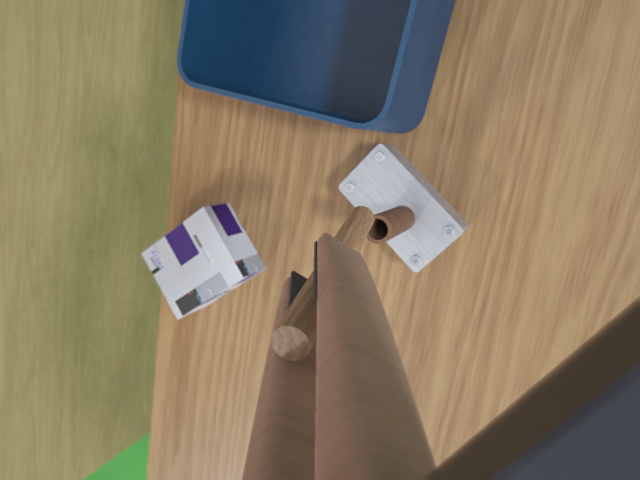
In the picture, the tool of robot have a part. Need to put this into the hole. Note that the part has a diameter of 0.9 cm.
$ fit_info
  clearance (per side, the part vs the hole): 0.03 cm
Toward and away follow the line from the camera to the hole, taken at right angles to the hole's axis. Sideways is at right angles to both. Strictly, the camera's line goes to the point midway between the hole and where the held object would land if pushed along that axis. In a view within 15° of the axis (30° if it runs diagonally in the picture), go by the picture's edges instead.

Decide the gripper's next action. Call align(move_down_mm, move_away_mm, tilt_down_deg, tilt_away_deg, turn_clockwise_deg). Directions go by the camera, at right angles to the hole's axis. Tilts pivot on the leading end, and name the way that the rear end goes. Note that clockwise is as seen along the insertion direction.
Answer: align(6.6, 11.3, -15, 2, 0)
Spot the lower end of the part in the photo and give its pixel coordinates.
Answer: (362, 217)
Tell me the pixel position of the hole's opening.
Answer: (377, 229)
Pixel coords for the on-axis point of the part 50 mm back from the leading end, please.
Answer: (326, 280)
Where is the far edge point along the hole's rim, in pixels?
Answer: (368, 233)
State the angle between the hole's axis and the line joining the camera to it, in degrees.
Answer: 19 degrees
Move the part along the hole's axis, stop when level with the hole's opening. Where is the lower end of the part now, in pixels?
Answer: (394, 206)
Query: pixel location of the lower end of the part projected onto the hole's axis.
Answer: (341, 245)
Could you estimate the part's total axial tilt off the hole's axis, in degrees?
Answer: 15 degrees
